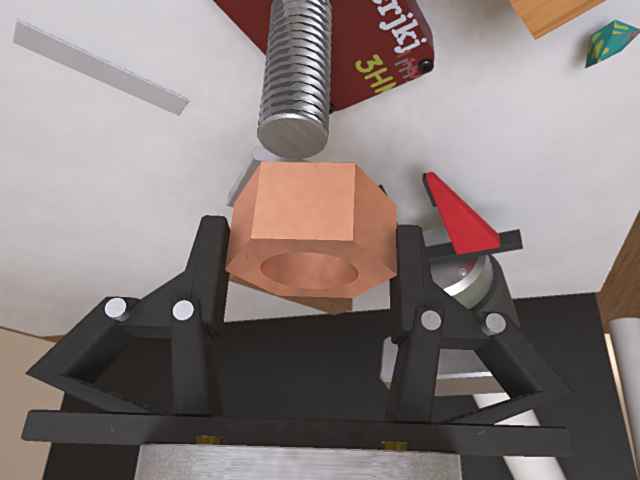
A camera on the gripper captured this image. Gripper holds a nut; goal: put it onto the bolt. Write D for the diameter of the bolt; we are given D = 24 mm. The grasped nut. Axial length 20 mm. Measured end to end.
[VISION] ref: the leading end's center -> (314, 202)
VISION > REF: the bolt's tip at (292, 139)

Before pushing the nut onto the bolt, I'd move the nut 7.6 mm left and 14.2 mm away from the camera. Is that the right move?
Yes. It's already straight, so go ahead.
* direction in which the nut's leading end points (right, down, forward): [0.05, -0.90, 0.42]
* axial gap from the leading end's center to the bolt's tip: 31.6 mm
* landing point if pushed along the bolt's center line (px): (318, 112)
